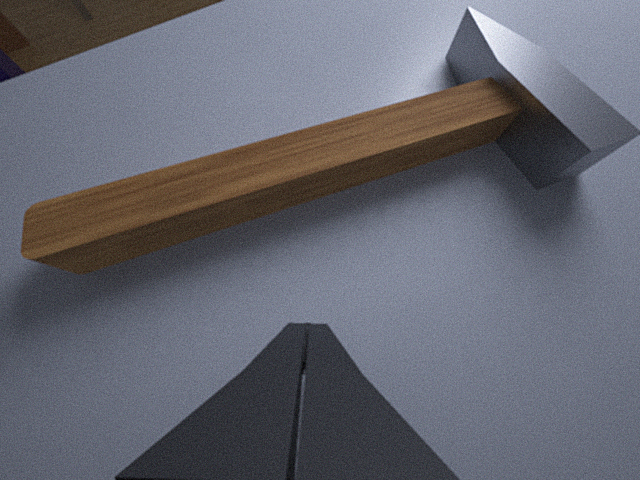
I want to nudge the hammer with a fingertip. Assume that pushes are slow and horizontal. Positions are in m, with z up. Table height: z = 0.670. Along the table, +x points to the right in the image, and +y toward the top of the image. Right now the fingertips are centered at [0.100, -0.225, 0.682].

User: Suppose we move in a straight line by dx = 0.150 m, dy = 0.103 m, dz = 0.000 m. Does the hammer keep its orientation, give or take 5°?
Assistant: No

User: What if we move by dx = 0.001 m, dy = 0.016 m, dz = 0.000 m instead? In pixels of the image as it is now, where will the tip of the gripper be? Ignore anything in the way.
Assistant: [311, 289]

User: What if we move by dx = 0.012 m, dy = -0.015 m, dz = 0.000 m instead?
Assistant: [338, 369]
